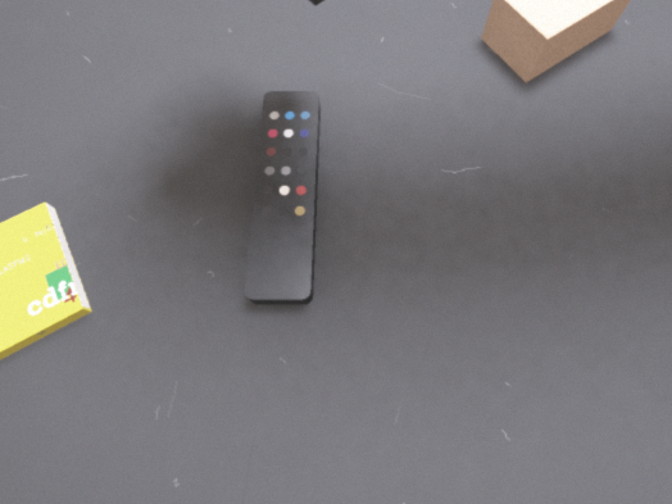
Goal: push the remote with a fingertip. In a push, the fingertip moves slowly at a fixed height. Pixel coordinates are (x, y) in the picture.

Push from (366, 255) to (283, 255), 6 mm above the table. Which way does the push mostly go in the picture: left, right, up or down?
left

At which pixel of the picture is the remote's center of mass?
(286, 190)

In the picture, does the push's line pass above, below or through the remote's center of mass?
Below it

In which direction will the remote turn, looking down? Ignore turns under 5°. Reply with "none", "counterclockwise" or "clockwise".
clockwise
